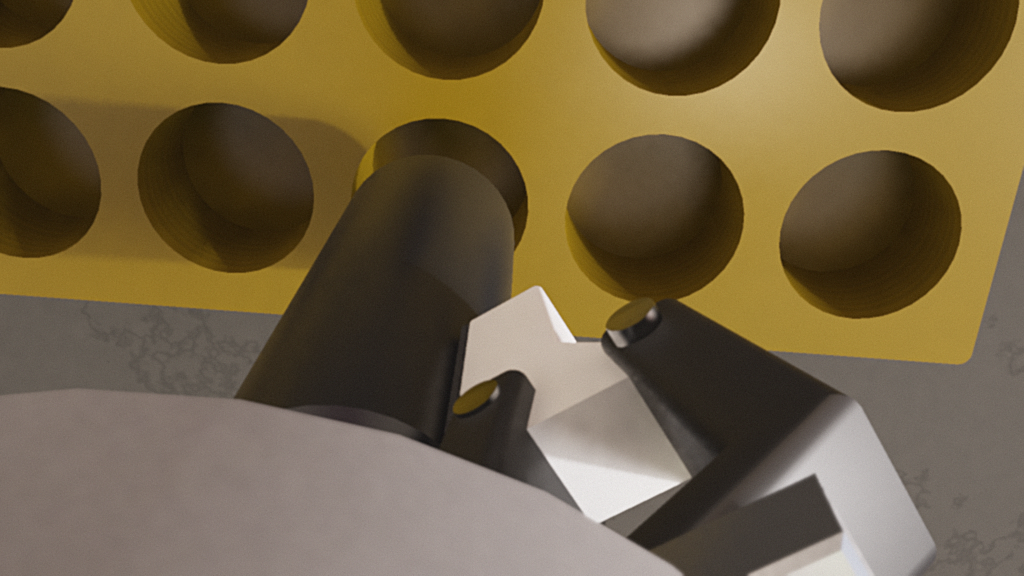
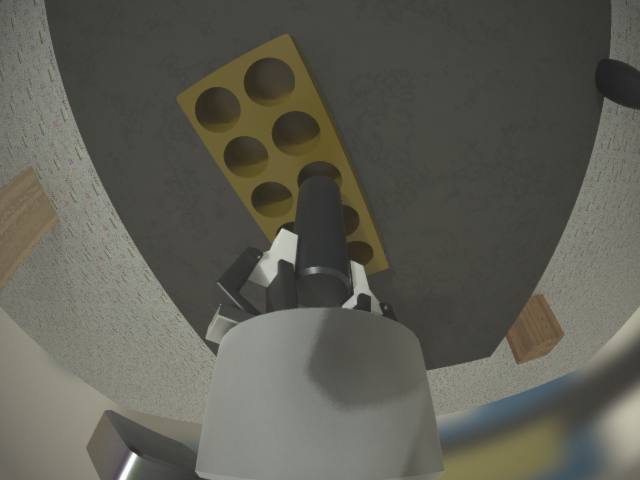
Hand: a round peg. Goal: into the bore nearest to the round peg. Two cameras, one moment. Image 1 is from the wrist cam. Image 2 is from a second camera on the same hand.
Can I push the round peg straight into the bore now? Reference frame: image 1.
Yes. It's lined up and straight, so slide it straight in.
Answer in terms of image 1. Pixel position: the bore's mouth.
x=439, y=206
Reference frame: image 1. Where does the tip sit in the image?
x=430, y=234
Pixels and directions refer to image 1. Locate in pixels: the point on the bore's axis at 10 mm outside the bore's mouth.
x=434, y=222
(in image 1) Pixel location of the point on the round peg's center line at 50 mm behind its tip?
x=394, y=353
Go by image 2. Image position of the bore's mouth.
x=319, y=181
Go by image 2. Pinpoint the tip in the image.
x=319, y=192
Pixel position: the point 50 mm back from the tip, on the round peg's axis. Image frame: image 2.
x=319, y=234
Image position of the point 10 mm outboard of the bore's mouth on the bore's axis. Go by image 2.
x=319, y=187
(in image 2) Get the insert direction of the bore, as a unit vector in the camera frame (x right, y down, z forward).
[-0.01, -0.64, 0.77]
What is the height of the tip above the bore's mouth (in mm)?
18.1 mm
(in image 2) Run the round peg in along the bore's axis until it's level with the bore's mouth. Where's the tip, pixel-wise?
x=319, y=181
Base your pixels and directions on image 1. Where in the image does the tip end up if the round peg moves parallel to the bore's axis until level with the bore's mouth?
x=439, y=205
